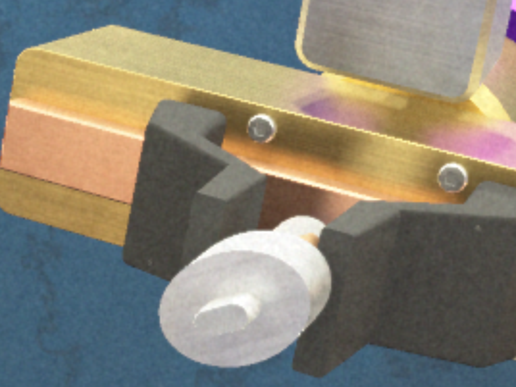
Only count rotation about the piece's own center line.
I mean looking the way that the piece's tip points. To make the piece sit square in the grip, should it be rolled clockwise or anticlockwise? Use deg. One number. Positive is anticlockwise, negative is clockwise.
32
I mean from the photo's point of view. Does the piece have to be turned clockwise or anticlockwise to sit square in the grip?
clockwise
